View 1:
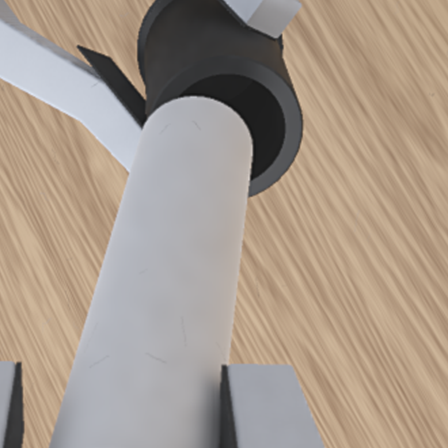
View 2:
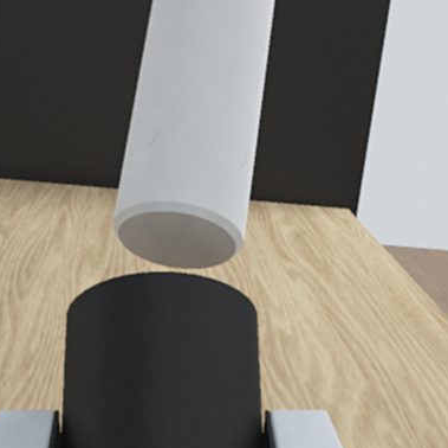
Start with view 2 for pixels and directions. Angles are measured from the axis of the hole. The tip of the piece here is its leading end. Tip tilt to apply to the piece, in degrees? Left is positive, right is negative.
-8°
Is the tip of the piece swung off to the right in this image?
No.
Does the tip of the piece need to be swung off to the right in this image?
Yes.
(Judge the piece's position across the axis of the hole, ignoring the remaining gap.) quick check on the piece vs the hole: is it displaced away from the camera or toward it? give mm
toward the camera, 5.3 mm
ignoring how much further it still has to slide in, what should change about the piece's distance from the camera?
make it farther
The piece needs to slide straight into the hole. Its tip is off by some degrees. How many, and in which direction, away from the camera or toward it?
4 degrees, away from the camera.
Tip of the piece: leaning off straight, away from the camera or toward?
Away
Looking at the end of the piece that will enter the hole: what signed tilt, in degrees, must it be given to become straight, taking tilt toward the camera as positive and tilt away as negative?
4°
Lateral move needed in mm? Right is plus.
-2.2 mm
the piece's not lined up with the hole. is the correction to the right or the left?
to the left
